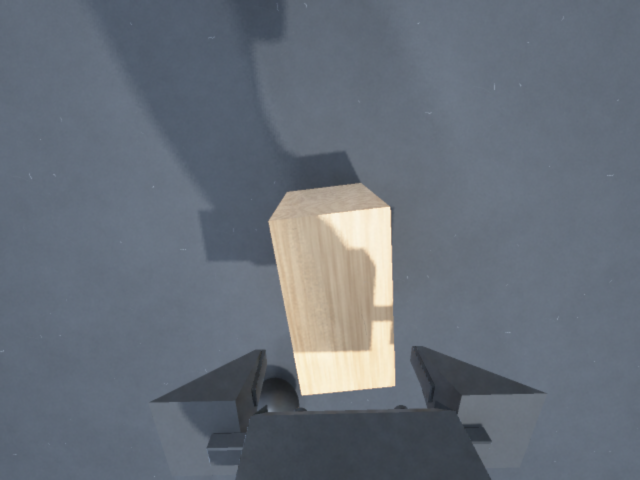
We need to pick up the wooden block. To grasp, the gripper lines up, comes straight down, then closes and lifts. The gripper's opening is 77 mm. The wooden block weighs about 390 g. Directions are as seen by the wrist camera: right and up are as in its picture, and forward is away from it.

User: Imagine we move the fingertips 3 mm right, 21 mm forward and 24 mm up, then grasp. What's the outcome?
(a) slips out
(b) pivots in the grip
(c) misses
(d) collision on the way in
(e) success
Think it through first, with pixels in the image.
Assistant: Open fingertips: [279, 301] and [404, 299]
Their height above the table: 78 mm
Way in: clear.
The fingers overlap it by 11 mm from their tips.
Width at the pads: 61 mm
Once gripped, the pads press on it about 5° from head-on.
Weight: about 390 g
Center of mass: [334, 277], 2 mm horizontally from the middle of where it's gripped
The pads can hold that.
Answer: e
